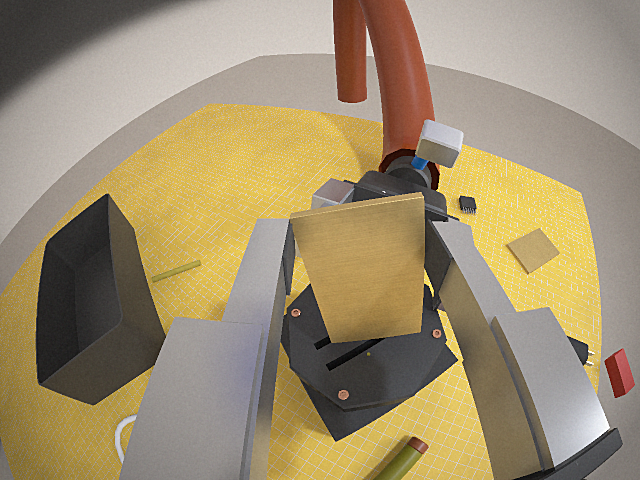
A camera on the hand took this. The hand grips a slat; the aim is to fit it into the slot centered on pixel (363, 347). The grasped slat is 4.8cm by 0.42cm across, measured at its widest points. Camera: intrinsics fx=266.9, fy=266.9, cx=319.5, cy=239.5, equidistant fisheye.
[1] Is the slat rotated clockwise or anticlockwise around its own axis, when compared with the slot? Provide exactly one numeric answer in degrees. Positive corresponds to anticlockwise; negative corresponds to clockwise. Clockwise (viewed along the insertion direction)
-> -29

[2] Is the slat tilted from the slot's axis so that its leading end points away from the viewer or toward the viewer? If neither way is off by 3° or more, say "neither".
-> Toward

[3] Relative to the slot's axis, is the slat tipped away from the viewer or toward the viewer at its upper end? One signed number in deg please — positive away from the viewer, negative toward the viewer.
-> 13

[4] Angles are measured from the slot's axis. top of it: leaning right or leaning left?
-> left

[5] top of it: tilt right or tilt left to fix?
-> right

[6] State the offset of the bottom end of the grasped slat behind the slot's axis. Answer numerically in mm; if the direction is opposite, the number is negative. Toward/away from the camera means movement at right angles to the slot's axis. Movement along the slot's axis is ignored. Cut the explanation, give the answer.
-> 3.2

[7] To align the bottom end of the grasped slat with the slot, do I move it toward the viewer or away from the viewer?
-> Toward

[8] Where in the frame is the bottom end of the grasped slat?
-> (375, 335)

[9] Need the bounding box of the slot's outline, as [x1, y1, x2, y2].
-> [325, 323, 399, 371]

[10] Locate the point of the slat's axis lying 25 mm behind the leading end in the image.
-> (371, 305)

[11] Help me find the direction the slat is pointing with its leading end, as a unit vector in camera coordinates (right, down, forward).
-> [0.22, 0.81, 0.54]

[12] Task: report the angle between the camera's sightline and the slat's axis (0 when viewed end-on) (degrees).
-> 35

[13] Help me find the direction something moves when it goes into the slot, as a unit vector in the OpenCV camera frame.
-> [0.10, 0.64, 0.76]

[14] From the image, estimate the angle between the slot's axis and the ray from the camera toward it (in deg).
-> 17

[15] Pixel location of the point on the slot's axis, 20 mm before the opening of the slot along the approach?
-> (365, 336)

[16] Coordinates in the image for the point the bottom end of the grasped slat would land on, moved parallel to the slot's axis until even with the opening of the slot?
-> (373, 343)

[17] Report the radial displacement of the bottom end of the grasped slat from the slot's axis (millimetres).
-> 6.1

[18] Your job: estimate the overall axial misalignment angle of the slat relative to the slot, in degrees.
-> 18
